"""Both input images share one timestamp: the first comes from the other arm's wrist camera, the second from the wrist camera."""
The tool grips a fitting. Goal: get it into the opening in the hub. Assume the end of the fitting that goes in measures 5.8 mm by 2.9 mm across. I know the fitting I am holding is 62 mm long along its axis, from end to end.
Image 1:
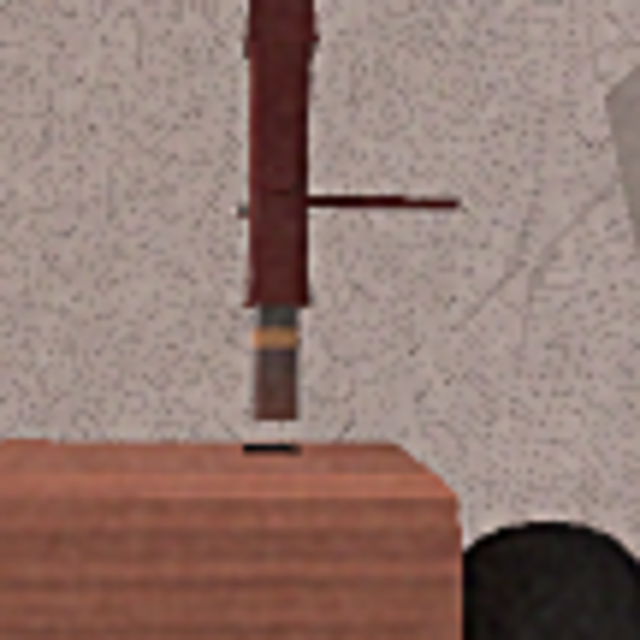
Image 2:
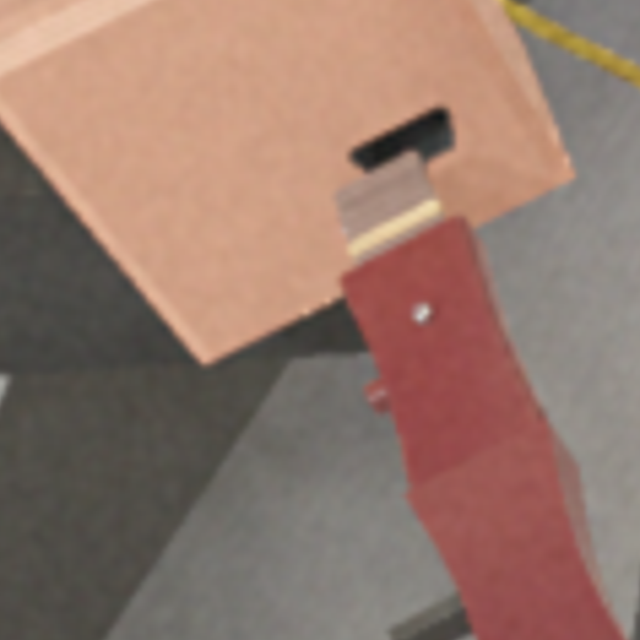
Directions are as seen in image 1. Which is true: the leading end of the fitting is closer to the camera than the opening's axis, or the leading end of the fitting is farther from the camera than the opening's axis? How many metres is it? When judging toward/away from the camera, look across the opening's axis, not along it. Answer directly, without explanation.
Closer, 0.0021 m

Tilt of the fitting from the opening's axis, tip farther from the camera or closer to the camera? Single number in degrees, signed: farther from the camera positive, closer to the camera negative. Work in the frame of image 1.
-2

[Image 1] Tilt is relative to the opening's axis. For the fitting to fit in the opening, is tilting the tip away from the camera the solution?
Yes

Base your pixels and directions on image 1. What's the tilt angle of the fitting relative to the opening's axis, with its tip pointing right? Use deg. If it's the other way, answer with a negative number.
-1

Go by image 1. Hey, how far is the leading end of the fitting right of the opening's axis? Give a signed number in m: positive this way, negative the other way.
0.0002
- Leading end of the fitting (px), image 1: [275, 420]
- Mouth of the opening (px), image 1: [272, 448]
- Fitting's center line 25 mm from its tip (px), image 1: [279, 34]
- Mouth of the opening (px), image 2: [407, 147]
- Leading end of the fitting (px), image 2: [383, 185]
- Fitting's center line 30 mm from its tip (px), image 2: [526, 570]
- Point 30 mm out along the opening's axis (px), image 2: [531, 525]
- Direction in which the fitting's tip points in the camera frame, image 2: [-0.37, -0.57, 0.73]
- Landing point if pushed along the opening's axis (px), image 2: [376, 164]
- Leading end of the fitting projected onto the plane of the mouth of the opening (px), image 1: [275, 451]

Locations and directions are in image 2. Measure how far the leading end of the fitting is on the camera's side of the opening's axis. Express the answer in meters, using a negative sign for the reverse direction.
-0.0005
